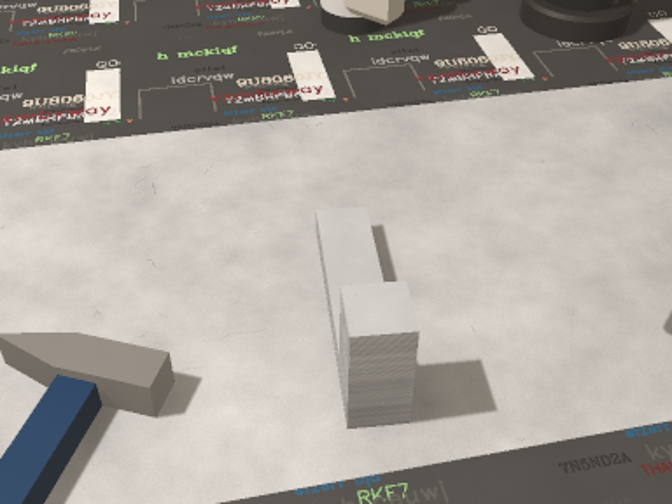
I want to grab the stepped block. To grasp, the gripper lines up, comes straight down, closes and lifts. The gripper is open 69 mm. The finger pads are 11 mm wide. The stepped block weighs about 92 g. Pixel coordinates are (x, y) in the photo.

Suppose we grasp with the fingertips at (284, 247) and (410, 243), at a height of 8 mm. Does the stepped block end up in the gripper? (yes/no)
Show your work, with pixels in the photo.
Way in: clear.
The fingers overlap it by 8 mm from their tips.
Width at the pads: 28 mm
Once gripped, the pads press on it head-on.
Weight: about 92 g
Center of mass: (364, 318), 67 mm horizontally from the middle of where it's gripped
The pads can hold that.
Answer: yes
